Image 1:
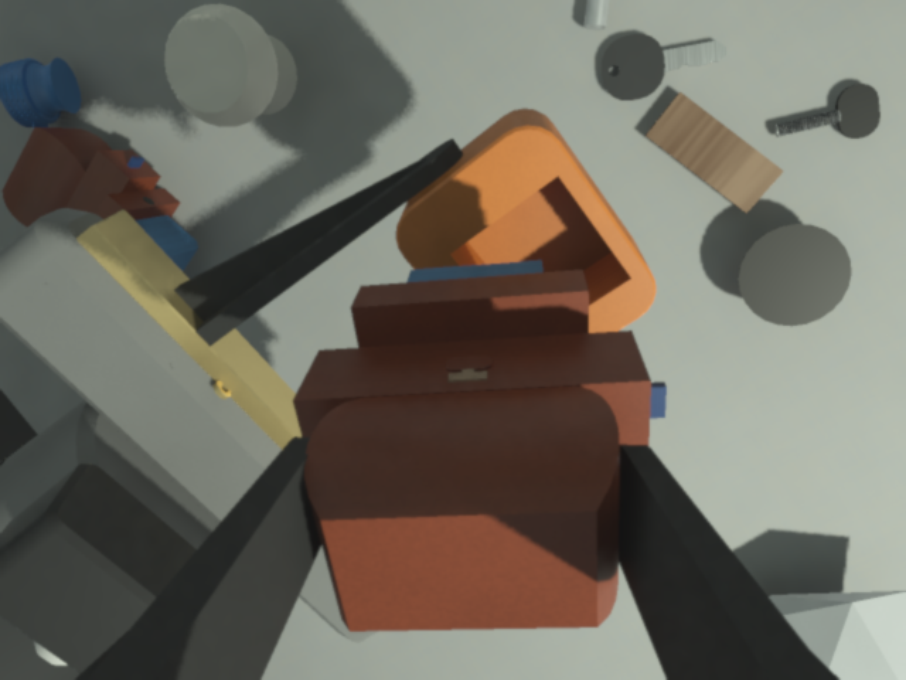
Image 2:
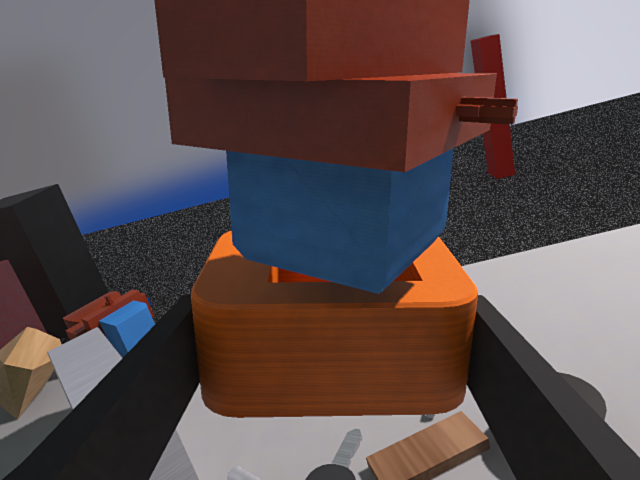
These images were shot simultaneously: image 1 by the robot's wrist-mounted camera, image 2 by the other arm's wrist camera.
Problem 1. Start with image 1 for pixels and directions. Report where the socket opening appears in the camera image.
(541, 266)
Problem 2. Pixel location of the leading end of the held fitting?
(481, 317)
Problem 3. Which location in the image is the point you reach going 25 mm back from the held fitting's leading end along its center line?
(477, 373)
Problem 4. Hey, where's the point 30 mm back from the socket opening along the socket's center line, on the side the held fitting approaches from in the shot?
(549, 323)
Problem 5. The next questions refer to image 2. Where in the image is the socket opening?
(340, 252)
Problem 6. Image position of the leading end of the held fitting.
(344, 250)
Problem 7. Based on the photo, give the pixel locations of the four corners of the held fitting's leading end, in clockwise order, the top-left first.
(245, 259), (320, 220), (434, 241), (379, 294)
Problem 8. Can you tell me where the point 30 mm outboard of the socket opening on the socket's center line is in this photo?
(342, 114)
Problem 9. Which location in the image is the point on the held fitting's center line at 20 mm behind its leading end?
(346, 140)
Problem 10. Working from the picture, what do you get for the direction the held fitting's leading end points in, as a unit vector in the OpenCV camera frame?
[0.00, 0.94, 0.35]
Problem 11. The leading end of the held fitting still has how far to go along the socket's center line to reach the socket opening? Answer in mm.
7.2 mm
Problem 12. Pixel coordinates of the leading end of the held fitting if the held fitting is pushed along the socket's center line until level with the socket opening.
(343, 285)
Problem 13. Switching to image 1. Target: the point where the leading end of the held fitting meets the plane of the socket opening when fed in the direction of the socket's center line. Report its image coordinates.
(482, 304)
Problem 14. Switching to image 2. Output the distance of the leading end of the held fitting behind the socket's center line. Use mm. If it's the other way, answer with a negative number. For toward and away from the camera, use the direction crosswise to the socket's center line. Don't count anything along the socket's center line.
-16.9
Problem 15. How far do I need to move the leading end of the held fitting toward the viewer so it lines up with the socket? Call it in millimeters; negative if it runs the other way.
-16.9
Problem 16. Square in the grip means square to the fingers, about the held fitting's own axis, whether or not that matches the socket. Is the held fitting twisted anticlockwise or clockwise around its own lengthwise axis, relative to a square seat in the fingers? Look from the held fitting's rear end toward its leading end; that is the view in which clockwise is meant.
Anticlockwise
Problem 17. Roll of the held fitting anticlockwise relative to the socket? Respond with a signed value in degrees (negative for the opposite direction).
-32.2
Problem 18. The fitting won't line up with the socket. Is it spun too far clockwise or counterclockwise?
It's spun 32.2° too far clockwise.
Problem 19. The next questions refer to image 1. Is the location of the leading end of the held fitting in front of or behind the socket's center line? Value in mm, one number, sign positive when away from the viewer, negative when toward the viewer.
9.1
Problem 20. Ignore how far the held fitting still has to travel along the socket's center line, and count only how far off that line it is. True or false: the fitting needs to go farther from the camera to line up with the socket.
False
